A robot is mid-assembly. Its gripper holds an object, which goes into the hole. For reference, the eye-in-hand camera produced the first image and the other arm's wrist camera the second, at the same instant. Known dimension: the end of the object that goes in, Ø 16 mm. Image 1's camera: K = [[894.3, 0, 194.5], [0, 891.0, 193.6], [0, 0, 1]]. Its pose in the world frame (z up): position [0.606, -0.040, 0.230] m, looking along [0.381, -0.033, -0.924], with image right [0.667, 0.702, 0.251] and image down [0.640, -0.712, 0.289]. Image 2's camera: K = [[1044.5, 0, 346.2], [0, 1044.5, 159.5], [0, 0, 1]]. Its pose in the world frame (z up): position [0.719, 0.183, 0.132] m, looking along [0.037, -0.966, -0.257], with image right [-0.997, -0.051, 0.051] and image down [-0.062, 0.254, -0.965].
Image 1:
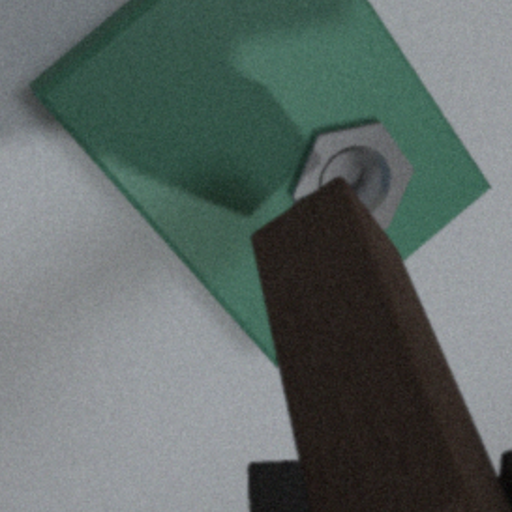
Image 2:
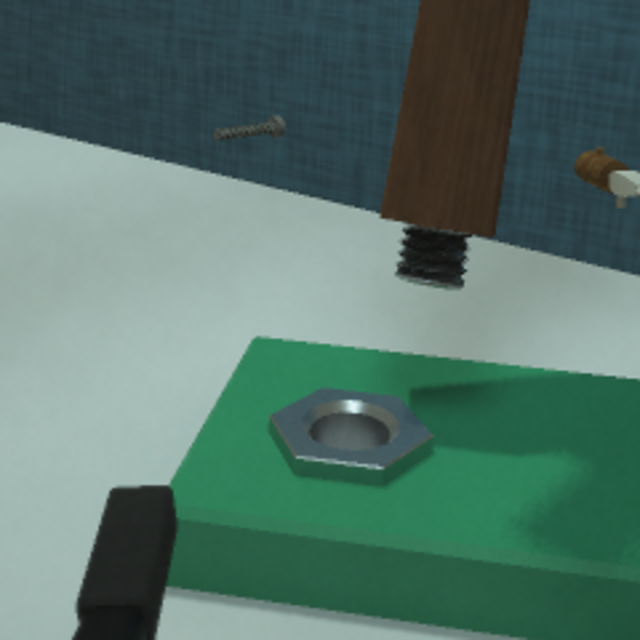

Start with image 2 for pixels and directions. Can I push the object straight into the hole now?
Not yet. Swing the object's tail end 5.6 deg left and 13.8 deg closer to the camera, pivoting on its tip. Shift the object 15 mm left and 16 mm closer to the camera. Then slide it straight in.
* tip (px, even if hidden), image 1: [317, 221]
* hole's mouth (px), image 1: [354, 183]
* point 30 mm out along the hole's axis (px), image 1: [408, 219]
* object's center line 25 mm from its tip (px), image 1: [333, 271]
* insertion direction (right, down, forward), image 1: [-0.25, -0.29, 0.92]
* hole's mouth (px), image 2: [350, 424]
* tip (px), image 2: [428, 282]
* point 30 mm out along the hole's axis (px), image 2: [358, 291]
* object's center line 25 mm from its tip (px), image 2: [447, 169]
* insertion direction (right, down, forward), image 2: [-0.05, 0.97, 0.26]
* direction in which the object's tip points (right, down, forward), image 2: [-0.16, 0.99, 0.02]
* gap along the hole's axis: 27 mm
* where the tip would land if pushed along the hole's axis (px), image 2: [420, 394]
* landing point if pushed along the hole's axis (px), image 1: [277, 188]
